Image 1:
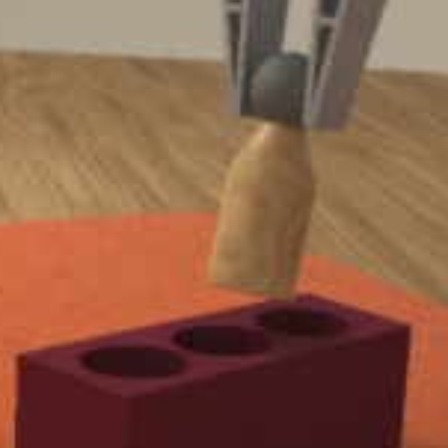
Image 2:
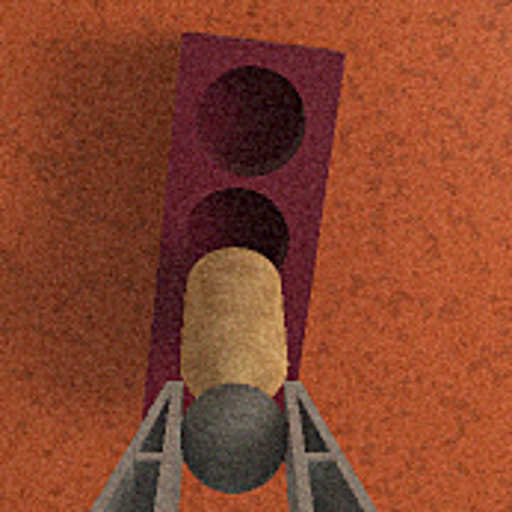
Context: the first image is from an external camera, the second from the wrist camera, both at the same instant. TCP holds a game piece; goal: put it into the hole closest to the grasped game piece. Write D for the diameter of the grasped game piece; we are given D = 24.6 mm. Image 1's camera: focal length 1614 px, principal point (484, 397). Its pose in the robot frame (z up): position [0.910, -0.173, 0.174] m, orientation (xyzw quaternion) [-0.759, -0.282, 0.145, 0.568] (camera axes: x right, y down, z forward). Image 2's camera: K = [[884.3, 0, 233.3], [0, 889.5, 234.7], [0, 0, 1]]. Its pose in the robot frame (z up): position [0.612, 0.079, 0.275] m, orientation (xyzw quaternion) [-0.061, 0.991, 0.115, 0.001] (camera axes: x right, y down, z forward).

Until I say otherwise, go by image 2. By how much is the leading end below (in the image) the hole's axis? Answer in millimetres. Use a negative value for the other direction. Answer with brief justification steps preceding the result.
Leading end at (233, 287), hole at (236, 240)
Gap along the axis ≈ 12.0 mm
Pushed straight in, it lands at (234, 275)
Its miss has a component of 34.7 px down in the image
Scale that way ≈ 3.59 px/mm
Offset = 34.7 / 3.59 = 9.7 mm
Final answer: 9.7
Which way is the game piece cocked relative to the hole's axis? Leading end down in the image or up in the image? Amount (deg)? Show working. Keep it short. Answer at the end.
Leading end at (233, 287)
50 mm back along its center line: (233, 416)
If it were straight, that would be at (229, 358)
The difference has a component of 62.0 px down in the image
At about 4.54 px/mm, that's 62.0 / 4.54 = 13.7 mm
Its tail end leans asin(13.7 / 50) = 16° that way, so its leading end points up in the image
Final answer: up, 16 degrees
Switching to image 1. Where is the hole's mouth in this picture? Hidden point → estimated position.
(223, 340)
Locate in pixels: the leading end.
(249, 292)
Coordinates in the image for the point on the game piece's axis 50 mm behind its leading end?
(286, 115)
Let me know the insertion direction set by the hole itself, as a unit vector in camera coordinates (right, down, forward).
[-0.10, 0.94, 0.31]
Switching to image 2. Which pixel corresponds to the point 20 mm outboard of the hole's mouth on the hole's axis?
(235, 259)
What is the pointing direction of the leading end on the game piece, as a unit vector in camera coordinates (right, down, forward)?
[0.00, -0.49, 0.87]
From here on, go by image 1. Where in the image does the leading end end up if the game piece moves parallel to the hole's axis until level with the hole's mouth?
(246, 334)
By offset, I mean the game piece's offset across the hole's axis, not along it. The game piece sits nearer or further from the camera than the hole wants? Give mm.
Further, 7.5 mm.
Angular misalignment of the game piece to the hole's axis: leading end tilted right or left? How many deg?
left, 9 degrees
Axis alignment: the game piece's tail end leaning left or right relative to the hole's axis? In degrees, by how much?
right, 9 degrees
